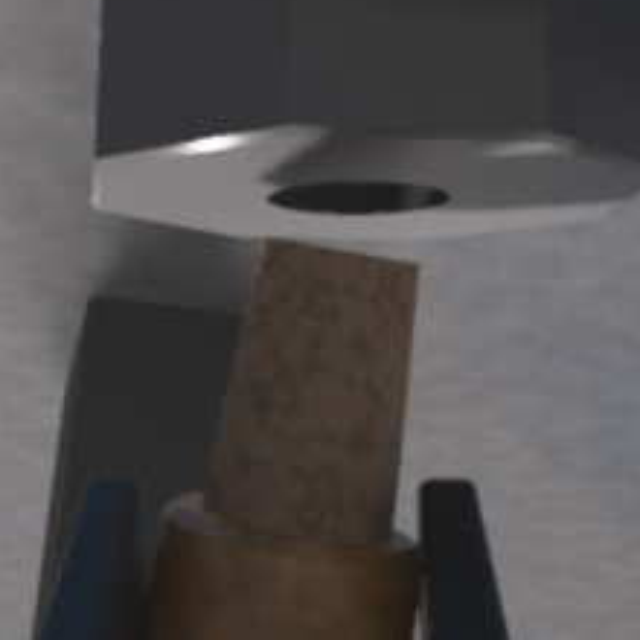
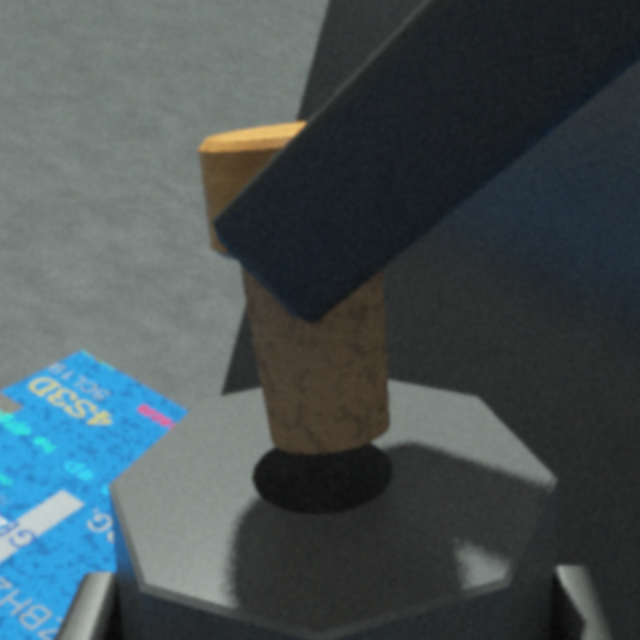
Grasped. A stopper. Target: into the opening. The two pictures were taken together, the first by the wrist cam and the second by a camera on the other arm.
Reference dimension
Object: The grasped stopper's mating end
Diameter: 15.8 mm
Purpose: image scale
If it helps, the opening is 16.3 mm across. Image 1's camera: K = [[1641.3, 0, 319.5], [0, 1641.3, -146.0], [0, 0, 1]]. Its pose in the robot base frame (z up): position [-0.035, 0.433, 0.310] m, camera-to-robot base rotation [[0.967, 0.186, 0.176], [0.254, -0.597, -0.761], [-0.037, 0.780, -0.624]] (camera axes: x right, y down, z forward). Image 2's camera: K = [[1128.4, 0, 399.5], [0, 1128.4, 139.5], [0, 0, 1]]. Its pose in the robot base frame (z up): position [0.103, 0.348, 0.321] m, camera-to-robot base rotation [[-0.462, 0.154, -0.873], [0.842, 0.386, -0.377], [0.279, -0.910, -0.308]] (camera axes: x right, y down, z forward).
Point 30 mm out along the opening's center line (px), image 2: (315, 229)
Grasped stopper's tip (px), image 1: (341, 249)
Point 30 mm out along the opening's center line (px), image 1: (363, 571)
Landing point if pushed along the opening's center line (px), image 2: (331, 464)
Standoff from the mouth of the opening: 4 mm
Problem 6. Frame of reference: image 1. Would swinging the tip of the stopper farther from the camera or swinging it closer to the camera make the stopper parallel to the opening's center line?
Farther
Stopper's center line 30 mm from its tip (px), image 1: (279, 619)
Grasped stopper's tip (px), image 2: (330, 431)
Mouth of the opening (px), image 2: (323, 471)
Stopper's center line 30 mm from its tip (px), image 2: (301, 174)
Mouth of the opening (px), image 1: (358, 199)
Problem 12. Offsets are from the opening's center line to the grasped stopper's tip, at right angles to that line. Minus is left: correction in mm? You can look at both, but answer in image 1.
2 mm
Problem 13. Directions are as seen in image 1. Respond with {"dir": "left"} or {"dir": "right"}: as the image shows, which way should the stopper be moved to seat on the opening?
{"dir": "right"}
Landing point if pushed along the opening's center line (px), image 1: (340, 197)
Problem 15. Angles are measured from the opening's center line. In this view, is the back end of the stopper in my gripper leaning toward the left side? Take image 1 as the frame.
Yes
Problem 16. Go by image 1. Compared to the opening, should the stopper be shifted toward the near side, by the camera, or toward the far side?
Toward the far side, 1 mm.
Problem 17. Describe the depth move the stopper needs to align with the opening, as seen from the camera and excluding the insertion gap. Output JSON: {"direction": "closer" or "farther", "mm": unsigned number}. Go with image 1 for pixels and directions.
{"direction": "farther", "mm": 1}
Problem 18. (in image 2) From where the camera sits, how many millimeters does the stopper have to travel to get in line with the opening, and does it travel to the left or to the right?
1 mm, to the left
